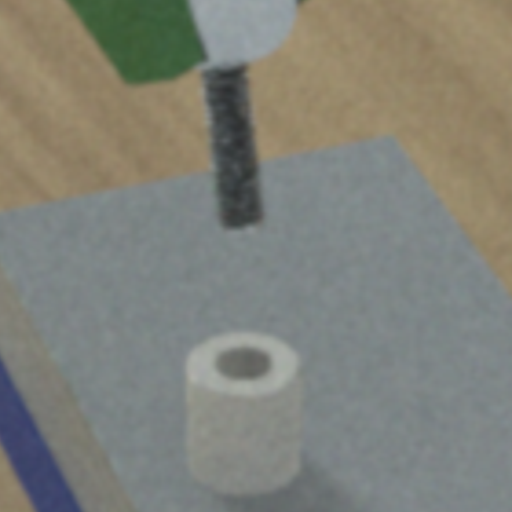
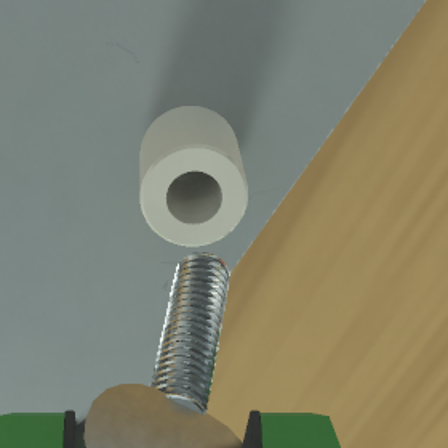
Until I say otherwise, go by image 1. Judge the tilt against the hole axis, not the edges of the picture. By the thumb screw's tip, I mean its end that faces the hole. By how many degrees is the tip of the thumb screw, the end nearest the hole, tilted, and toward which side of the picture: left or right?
6° to the right
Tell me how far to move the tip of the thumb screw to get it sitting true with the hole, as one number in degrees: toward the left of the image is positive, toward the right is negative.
6°
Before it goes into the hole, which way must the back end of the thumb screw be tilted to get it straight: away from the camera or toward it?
The back end must be tilted 19° toward the camera.
